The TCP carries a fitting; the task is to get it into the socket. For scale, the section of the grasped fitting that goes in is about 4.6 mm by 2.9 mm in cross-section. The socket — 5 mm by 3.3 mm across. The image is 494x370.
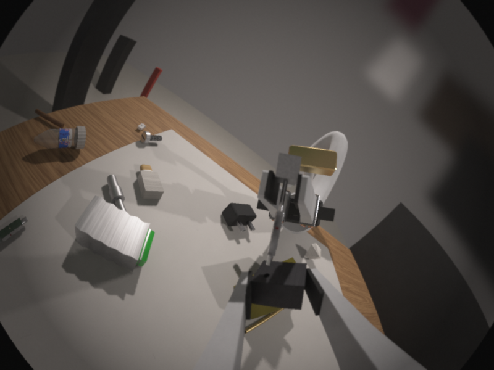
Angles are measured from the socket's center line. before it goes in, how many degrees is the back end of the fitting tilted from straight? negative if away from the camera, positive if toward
-12°
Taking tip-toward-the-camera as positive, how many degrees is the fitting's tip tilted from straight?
12 degrees
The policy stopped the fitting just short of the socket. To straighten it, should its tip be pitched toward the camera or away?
Its tip should be pitched away from the camera.
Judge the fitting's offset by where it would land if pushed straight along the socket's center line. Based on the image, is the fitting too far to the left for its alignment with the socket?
No
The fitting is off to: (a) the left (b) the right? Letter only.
b
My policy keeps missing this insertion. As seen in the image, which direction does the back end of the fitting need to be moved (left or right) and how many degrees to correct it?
Left, 12 degrees
